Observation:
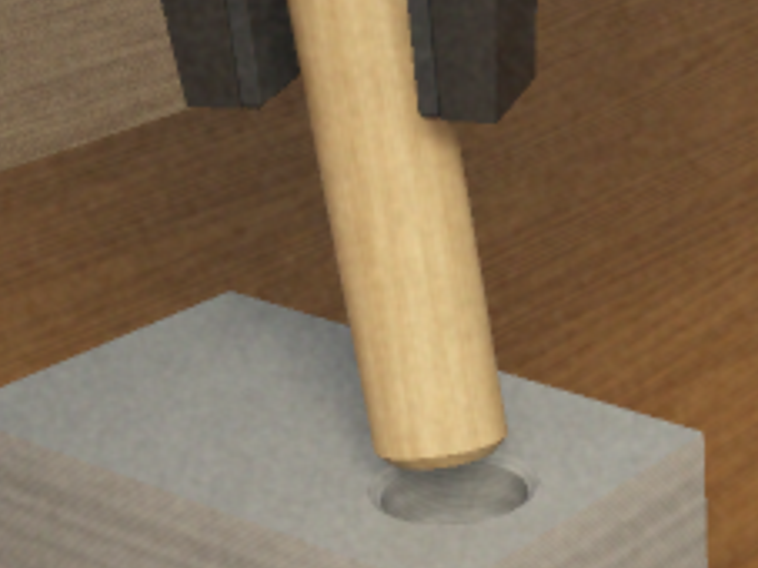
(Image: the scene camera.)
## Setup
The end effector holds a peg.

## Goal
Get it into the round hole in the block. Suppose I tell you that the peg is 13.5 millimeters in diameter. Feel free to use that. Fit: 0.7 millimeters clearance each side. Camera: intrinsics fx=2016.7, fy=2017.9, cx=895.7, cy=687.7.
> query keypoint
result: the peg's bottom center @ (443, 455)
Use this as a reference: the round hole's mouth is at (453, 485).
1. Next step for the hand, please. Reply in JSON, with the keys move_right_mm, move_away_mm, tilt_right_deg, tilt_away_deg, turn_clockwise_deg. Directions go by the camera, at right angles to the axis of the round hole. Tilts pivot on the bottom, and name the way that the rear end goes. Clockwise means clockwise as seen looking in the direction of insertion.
{"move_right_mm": 0.7, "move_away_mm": -1.7, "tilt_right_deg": 4, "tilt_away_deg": -14, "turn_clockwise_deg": 0}

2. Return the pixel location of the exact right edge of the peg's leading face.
(495, 448)

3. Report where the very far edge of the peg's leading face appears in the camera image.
(443, 444)

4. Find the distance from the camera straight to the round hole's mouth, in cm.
21.1 cm

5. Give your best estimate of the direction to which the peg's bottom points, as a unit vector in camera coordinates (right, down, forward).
[0.10, 0.93, 0.35]

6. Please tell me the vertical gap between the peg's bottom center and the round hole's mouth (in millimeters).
3 mm

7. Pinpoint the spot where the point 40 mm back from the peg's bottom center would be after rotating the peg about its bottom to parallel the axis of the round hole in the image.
(401, 59)

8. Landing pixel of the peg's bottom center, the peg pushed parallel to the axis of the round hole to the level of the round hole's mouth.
(446, 478)
